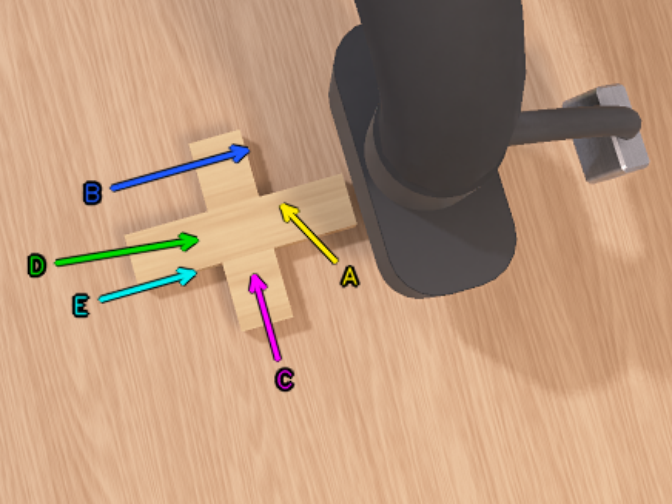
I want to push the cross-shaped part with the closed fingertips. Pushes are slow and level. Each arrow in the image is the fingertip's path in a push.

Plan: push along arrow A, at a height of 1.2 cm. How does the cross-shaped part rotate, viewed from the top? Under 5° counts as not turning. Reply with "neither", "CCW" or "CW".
CCW
